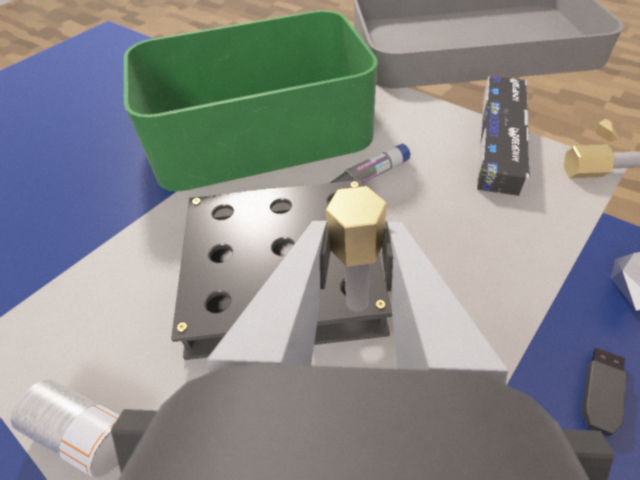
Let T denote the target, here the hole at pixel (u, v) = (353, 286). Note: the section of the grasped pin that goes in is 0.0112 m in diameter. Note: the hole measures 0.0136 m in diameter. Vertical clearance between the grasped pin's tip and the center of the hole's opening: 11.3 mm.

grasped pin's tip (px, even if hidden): (357,303)
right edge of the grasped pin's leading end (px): (366,303)
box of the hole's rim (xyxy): [340, 276, 365, 297]
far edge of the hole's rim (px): (353,276)
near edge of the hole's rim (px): (353,297)
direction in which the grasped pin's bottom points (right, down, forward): [0.06, 0.65, 0.76]
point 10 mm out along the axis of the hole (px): (353,275)
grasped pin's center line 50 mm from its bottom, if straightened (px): (359,238)
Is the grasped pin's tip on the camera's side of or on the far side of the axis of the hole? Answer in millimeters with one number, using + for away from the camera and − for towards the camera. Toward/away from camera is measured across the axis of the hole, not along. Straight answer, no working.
-17.6
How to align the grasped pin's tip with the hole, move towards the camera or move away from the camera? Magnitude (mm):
away, 17.6 mm
